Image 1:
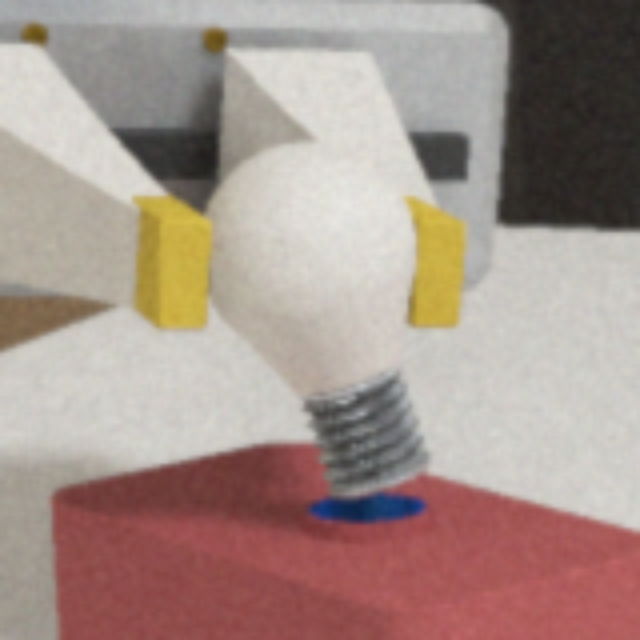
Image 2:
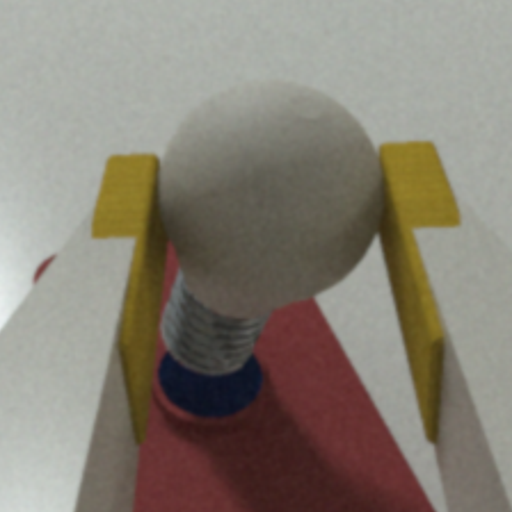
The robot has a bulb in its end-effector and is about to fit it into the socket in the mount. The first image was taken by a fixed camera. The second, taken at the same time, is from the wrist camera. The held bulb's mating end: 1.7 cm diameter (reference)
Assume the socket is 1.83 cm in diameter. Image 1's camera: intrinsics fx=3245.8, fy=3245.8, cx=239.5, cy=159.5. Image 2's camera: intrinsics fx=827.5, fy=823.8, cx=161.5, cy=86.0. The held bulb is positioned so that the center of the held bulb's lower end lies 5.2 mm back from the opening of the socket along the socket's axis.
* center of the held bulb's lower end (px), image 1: [381, 479]
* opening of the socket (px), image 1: [367, 507]
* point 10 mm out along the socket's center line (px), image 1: [365, 444]
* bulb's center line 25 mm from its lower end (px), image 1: [331, 326]
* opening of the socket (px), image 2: [210, 373]
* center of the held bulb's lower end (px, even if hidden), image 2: [205, 335]
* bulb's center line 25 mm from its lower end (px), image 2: [246, 242]
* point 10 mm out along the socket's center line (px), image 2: [211, 333]
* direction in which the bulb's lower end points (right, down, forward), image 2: [-0.22, 0.77, 0.60]
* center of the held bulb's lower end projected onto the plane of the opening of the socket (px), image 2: [205, 355]
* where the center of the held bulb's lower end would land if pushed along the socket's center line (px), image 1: [382, 512]
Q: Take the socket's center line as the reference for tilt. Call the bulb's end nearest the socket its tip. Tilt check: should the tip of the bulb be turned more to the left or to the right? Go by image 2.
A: right
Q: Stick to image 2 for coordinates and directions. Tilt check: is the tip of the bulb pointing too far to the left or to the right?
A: left
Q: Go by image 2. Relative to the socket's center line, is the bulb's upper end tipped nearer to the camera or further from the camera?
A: nearer
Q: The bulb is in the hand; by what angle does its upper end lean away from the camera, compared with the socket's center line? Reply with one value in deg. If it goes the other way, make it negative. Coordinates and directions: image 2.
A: -6
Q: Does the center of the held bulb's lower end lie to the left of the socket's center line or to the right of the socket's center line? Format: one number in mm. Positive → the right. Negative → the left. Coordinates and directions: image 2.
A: -0.9
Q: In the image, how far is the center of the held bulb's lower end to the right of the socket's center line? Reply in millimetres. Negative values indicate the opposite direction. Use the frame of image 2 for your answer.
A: -0.9
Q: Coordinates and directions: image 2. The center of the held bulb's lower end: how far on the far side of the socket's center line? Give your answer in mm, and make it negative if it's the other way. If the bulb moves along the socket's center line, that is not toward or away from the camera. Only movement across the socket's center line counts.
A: 3.8
